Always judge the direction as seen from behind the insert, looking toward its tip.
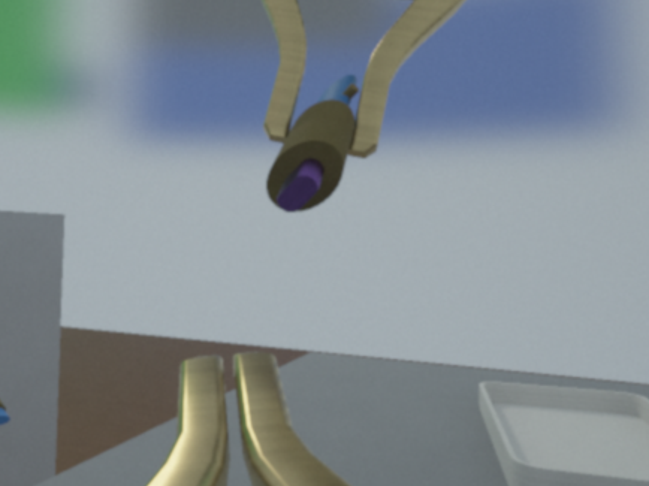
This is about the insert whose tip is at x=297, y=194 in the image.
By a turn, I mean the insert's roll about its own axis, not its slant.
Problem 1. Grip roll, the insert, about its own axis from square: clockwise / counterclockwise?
counterclockwise
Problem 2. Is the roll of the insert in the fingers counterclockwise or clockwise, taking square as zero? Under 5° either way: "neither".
counterclockwise
